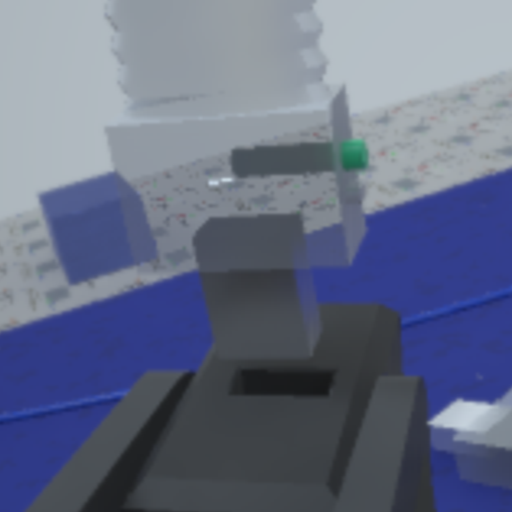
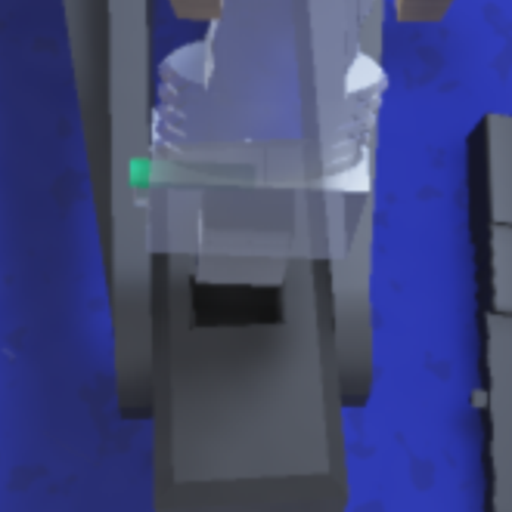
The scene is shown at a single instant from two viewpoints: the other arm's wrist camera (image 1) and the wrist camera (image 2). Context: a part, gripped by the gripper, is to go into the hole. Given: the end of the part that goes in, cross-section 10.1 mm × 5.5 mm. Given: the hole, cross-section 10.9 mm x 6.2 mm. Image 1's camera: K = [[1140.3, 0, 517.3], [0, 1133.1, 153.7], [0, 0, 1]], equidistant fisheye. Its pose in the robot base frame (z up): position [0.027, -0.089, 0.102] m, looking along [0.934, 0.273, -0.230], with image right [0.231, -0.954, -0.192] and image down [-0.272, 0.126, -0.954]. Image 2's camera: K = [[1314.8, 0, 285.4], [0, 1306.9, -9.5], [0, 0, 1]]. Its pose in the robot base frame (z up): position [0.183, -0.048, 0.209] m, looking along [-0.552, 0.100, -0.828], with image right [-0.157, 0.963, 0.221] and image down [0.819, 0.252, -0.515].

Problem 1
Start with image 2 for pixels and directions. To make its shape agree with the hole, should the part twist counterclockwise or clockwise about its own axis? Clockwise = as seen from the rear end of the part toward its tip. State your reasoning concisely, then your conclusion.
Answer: Across its tip, its midline runs from [198, 262] to [278, 265]
Matched to the hole, that would run from [198, 264] to [278, 263]
So it's rolled about 3° clockwise
=> counterclockwise
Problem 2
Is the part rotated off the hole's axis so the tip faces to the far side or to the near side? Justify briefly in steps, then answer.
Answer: If it were straight, the part would be seen about 22° from end-on
It's seen about 26° from end-on
Its rear end leans 26 - 22 = 4° to the far side, so its tip points to the near side
=> near side
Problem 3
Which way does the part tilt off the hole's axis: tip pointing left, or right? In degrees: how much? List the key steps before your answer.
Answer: Tip at [238, 263]
50 mm back along its center line: [285, 18]
If it were straight, that would be at [243, 45]
The difference has a component of 41.2 px right
At about 11.31 px/mm, that's 41.2 / 11.31 = 3.6 mm
Its rear end leans asin(3.6 / 50) = 4° that way, so its tip points left
=> left, 4°
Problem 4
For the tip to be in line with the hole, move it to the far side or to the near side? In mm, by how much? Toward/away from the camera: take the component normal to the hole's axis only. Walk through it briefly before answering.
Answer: Image 2: tip at [238, 263], hole at [236, 299]
Image 1: tip at [271, 347], hole at [282, 380]
Let g be the gap along the axis, d the offset away from image 2's camera, and s the offset to the right in image 2
s ≈ 0.1 mm
In image 2 it looks 4.1 mm out along the axis: 0.35 g + 0.94 d = 4.1
In image 1 it looks 3.6 mm out along the axis: 0.89 g - 0.44 d + 0.14 s = 3.6
Solving: g = 5.2 mm, d = 2.4 mm
=> near side, 2.4 mm
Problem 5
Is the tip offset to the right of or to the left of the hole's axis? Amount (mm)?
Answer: right, 0.1 mm
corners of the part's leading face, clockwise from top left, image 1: [235, 336], [320, 334], [309, 358], [221, 360]
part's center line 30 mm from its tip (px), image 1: [219, 74]
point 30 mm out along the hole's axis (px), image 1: [258, 114]
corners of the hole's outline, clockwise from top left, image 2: [191, 277], [279, 272], [283, 321], [192, 326]
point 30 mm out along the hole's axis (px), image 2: [239, 193]
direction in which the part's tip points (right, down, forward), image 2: [-0.11, 0.60, 0.79]
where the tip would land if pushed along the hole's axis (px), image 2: [238, 280]
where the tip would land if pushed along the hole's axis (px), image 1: [275, 391]
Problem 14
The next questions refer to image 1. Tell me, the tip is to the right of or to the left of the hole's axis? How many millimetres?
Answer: left, 0.9 mm
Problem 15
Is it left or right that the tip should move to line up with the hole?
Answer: right
